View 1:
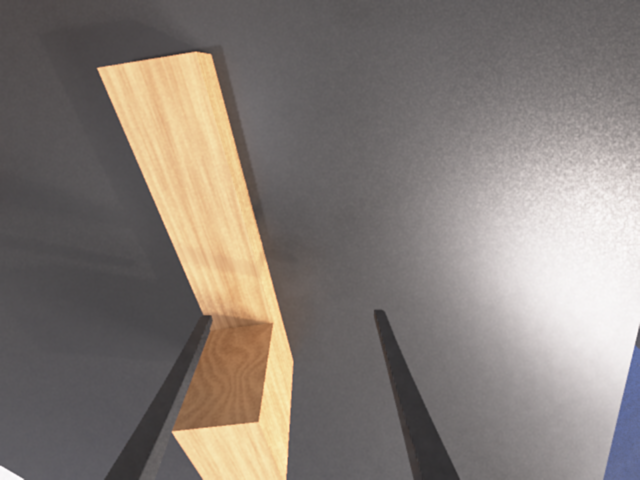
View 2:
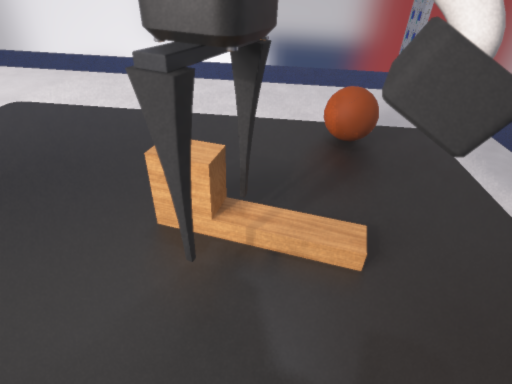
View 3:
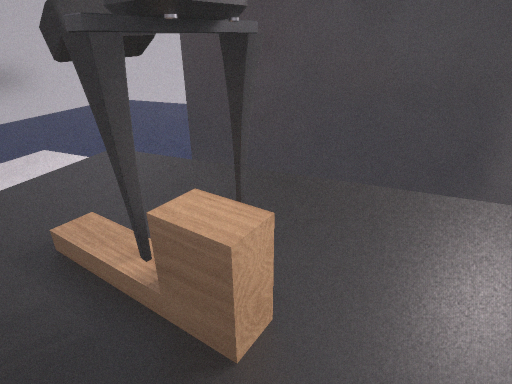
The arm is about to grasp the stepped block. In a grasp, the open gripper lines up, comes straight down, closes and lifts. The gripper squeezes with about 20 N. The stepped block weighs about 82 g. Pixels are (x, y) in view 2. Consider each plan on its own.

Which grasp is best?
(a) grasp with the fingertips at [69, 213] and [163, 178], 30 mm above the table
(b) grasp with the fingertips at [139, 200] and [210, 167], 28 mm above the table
(b)
